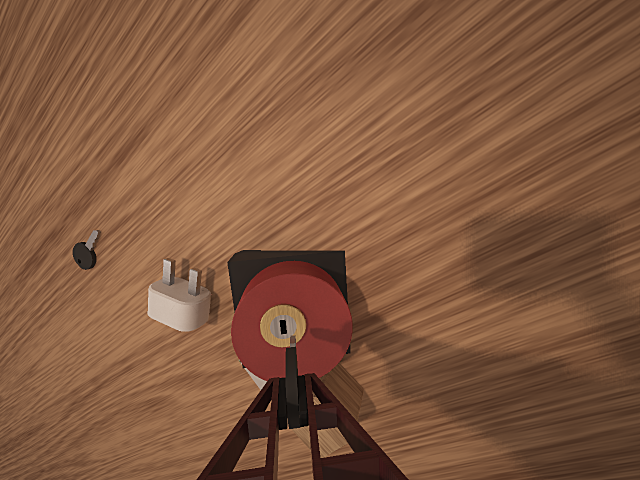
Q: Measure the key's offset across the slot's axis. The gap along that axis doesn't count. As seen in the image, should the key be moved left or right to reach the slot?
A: Left

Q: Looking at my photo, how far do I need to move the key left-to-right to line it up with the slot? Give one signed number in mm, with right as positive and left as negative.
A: -5 mm

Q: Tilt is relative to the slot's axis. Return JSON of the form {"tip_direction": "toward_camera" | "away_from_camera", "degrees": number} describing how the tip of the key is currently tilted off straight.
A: {"tip_direction": "away_from_camera", "degrees": 3}
